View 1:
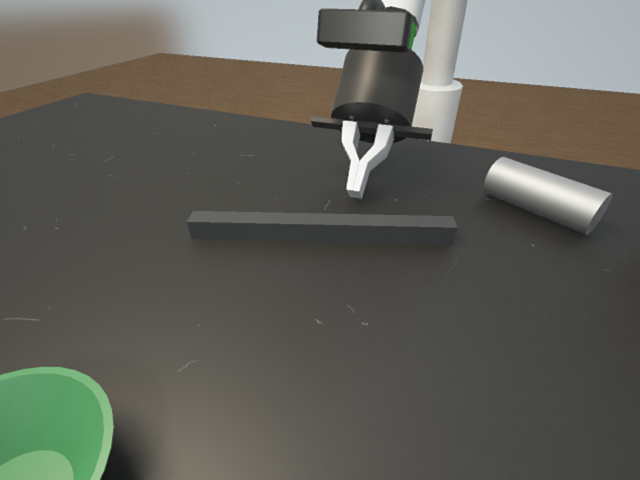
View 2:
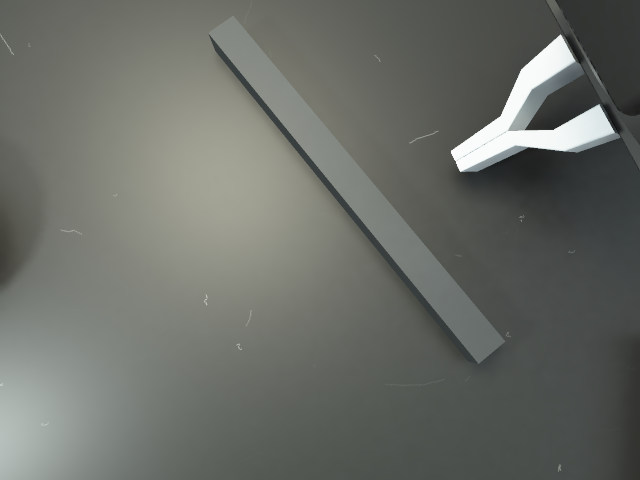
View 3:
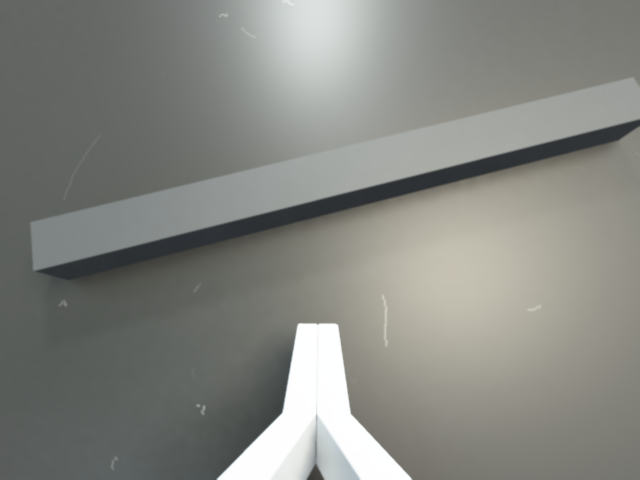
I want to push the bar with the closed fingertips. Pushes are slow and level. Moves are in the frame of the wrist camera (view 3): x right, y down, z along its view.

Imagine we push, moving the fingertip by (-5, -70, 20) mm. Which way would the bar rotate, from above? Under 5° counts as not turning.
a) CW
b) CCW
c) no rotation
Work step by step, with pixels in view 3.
The push goes from (317, 350) to (304, 147).
In view 3, it goes mostly up.
The center of mass is at (356, 176).
The push's line passes left of the center of mass.
Pushing up, left of the center of mass, turns it clockwise.
Answer: a
